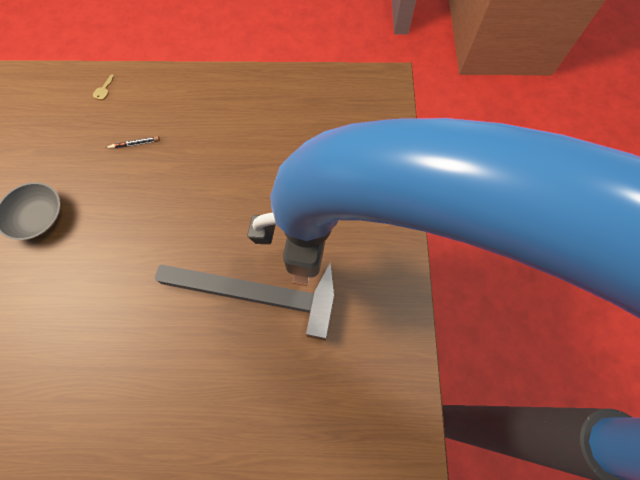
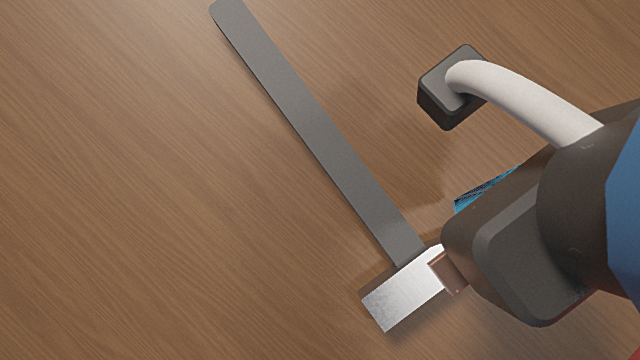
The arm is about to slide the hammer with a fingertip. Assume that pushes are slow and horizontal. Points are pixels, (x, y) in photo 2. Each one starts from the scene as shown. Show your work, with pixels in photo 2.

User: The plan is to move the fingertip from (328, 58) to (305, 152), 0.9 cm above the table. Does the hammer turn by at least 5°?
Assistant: Center of mass: (404, 256)
Looking along the push, its line passes 8.7 cm right of the center of mass.
Pushing on the right turns it counterclockwise.
Answer: Yes.

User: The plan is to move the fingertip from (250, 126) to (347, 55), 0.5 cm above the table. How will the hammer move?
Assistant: Center of mass: (404, 256)
Looking along the push, its line passes 14.3 cm left of the center of mass.
Pushing on the left turns it clockwise.
Answer: It slides, and turns clockwise by about 25° (seen from above).

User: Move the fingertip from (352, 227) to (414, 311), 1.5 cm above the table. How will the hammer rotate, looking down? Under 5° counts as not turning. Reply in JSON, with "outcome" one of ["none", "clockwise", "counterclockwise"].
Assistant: Center of mass: (404, 256)
Looking along the push, its line passes 1.8 cm right of the center of mass.
Pushing on the right turns it counterclockwise.
Answer: {"outcome": "counterclockwise"}
